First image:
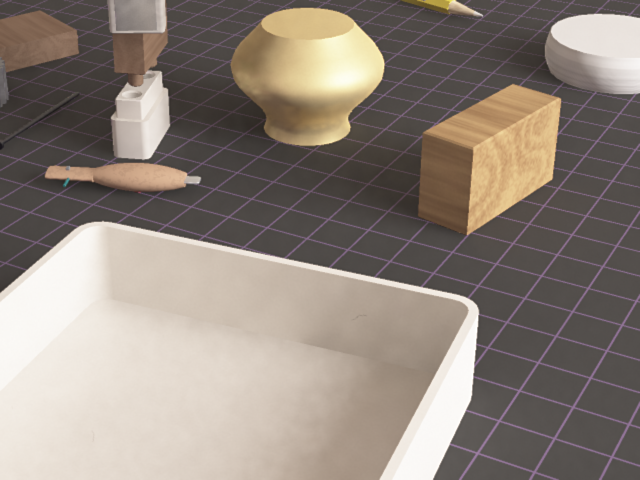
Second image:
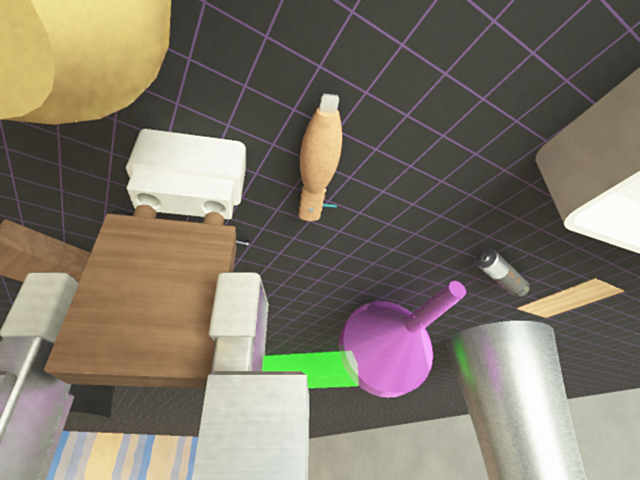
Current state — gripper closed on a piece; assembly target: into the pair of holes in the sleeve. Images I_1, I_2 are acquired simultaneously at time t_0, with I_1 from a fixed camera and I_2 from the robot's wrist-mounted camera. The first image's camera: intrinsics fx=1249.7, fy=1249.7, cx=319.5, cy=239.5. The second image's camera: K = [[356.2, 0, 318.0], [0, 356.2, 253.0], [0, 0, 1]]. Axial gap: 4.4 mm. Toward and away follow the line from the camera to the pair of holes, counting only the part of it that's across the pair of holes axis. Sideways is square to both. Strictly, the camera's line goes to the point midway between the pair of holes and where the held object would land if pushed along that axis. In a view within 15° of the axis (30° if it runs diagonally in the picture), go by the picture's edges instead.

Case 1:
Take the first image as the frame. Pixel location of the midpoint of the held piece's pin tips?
[142, 74]
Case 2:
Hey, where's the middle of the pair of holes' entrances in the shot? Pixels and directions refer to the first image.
[138, 84]
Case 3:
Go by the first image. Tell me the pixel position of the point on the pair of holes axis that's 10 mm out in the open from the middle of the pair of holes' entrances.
[137, 59]
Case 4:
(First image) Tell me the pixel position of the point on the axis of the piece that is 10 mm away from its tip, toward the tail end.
[141, 49]
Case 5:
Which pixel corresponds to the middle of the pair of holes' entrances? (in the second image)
[181, 205]
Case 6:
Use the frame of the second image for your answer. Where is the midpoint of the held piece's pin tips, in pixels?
[181, 212]
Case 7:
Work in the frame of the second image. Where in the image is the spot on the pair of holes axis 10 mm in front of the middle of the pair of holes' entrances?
[174, 232]
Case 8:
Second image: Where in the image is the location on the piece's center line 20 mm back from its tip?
[165, 272]
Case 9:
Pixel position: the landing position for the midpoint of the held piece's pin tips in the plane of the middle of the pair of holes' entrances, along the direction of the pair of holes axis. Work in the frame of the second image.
[184, 201]
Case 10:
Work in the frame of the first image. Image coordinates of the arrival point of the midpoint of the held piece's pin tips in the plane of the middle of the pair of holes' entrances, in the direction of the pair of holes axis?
[143, 85]
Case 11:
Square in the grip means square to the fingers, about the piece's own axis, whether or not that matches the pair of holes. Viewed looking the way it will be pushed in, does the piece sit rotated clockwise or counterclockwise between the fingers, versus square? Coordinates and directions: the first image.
clockwise
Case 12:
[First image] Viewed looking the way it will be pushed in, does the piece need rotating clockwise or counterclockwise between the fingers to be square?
counterclockwise
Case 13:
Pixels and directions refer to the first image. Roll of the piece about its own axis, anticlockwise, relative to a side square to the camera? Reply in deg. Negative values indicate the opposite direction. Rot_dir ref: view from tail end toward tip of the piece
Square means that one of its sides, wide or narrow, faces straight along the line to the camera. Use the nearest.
-16
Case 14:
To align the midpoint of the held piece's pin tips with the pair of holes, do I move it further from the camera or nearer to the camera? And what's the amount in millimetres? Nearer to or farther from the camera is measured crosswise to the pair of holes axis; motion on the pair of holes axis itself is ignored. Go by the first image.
1.6 mm further
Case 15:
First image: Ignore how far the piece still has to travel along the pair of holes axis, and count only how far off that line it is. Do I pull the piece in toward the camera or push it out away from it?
Push it out away from the camera, 1.6 mm.
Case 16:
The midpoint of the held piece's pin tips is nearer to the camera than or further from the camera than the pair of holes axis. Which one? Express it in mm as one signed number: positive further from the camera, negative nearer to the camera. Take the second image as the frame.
-2.3
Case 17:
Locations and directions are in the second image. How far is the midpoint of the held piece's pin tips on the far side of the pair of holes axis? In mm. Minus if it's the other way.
-2.3
